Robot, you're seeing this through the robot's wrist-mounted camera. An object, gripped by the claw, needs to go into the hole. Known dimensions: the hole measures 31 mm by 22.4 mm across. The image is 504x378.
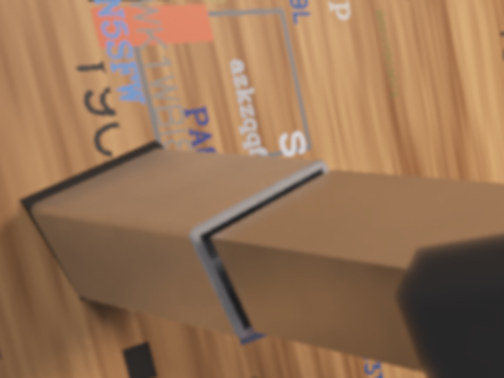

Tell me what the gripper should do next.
It's lined up and straight, so guide it straight in.
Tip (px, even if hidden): [291, 247]
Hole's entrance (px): [284, 246]
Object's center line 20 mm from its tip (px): [354, 257]
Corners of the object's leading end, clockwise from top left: [214, 239], [326, 176], [356, 254], [253, 323]
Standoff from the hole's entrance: 2.2 mm
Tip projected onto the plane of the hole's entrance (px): [284, 246]
